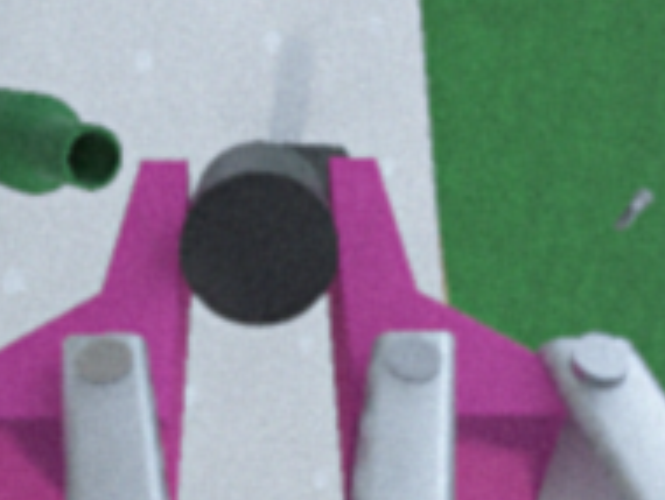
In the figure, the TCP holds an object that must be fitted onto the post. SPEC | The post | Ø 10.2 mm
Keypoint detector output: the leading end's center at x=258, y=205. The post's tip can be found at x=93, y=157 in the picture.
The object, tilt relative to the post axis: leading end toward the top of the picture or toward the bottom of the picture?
up

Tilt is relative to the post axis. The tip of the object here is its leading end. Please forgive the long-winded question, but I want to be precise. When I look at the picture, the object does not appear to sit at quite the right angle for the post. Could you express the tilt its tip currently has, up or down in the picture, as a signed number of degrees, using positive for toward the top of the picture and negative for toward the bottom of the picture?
+11°

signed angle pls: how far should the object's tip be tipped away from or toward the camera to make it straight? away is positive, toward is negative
-33°

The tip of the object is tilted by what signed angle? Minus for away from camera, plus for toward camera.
-33°

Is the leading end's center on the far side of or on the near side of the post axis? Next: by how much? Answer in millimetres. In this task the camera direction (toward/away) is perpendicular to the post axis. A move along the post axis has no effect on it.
near side, 0.4 mm

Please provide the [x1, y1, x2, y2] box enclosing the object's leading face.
[193, 140, 324, 268]

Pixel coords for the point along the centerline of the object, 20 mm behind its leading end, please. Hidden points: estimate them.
x=259, y=247

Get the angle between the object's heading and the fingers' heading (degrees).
30 deg

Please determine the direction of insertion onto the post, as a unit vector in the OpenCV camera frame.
[-0.57, -0.14, 0.81]

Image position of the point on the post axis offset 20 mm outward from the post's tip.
x=157, y=173

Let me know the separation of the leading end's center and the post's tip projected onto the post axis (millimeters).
44.9 mm

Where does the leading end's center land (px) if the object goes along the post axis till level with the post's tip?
x=89, y=162

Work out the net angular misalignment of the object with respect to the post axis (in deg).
34 deg
